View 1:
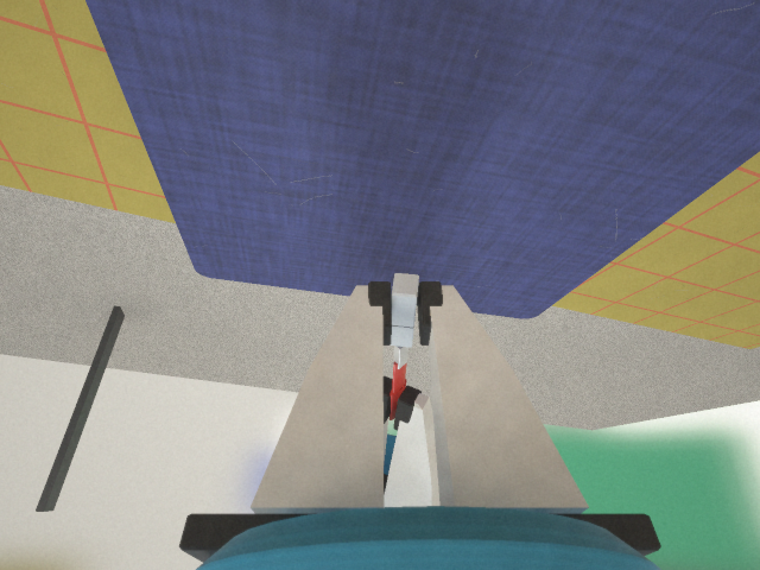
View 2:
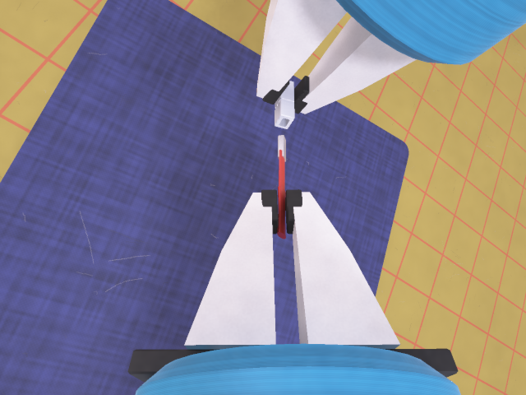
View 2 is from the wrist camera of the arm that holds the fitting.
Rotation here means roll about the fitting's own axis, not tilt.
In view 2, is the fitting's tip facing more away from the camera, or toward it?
Away
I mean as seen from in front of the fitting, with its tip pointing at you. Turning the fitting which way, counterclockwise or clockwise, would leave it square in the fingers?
Counterclockwise
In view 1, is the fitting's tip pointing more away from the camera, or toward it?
Toward
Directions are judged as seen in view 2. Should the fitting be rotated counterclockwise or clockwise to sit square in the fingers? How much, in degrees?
Clockwise, 17°
